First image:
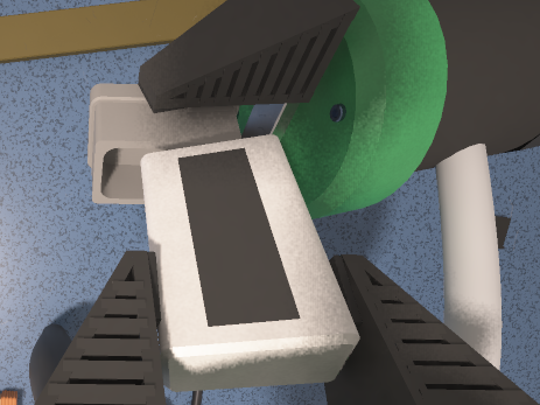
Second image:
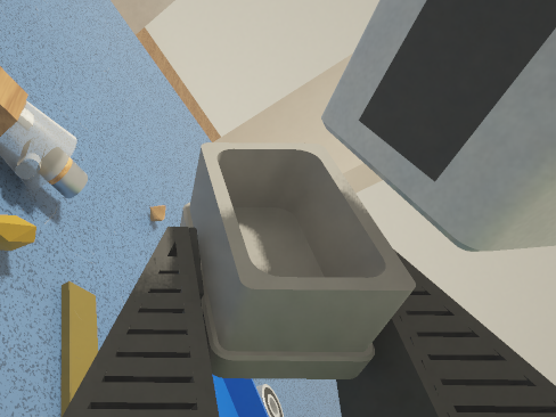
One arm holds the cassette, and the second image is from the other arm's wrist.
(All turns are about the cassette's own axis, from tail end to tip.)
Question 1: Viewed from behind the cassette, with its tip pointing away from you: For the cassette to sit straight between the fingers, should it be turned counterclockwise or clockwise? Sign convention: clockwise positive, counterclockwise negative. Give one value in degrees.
13
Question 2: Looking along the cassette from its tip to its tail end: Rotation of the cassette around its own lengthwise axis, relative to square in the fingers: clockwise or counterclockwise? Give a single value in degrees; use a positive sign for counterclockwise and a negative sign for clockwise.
-13
